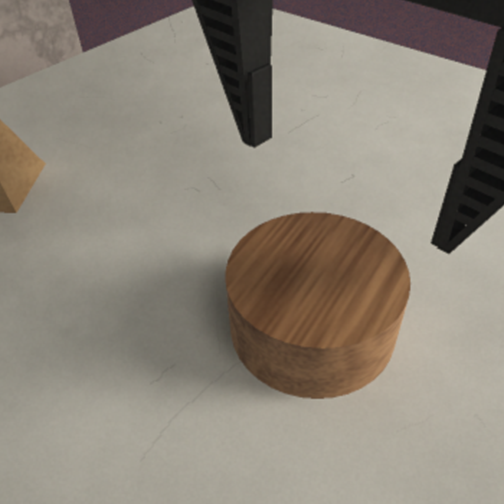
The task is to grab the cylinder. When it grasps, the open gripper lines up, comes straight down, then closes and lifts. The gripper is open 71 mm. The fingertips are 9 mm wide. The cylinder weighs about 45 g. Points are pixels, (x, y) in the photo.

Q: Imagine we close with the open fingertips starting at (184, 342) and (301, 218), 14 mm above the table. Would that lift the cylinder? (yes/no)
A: no
